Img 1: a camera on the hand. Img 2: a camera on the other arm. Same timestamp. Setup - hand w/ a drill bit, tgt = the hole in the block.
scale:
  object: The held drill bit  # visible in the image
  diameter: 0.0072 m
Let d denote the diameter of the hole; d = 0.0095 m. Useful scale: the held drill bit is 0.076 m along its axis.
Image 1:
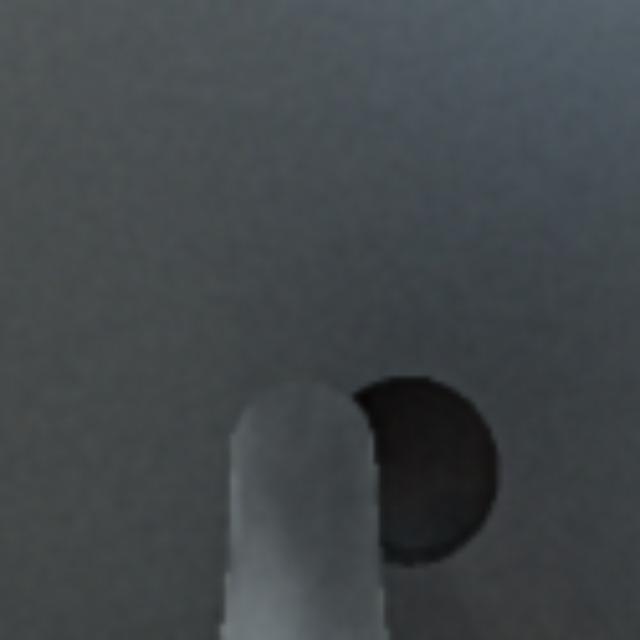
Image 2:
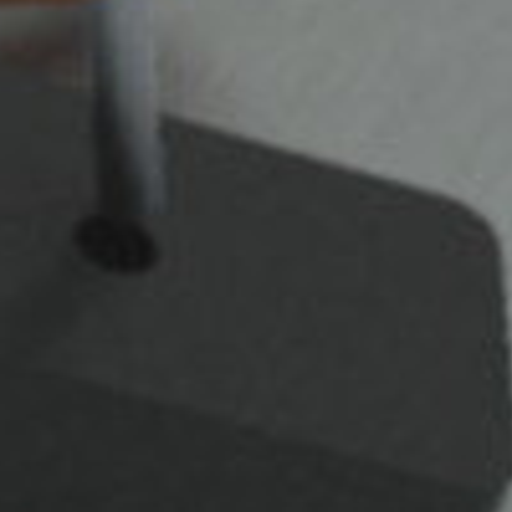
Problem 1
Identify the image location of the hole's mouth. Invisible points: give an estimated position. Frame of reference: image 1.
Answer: x=408, y=472
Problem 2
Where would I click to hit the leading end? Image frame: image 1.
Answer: x=303, y=444
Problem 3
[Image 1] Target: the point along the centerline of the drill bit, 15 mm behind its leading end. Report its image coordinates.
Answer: x=304, y=570
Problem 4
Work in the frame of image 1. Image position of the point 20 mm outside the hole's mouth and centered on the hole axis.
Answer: x=397, y=483
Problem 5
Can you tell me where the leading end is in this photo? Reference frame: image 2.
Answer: x=131, y=206
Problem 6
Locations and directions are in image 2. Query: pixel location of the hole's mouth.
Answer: x=115, y=243
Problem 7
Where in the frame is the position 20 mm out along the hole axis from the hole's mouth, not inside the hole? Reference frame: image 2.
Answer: x=172, y=87
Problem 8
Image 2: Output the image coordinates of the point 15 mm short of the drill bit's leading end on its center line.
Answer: x=122, y=91
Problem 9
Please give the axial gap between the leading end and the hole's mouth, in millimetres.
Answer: 1
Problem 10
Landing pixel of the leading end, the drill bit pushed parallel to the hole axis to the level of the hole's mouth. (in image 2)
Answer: x=128, y=215
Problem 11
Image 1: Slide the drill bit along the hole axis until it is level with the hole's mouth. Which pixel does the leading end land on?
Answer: x=305, y=444
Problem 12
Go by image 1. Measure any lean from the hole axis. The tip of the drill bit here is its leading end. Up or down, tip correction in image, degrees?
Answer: Down 21°
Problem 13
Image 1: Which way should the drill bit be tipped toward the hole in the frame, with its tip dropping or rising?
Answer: dropping
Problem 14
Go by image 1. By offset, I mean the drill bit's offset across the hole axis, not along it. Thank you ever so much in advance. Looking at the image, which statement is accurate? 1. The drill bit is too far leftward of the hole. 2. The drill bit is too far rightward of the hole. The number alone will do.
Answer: 1
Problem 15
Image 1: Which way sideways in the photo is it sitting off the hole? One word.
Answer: left
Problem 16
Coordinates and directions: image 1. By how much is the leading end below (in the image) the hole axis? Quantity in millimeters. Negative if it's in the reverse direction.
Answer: -1
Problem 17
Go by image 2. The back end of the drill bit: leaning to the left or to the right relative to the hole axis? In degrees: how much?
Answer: 20° left
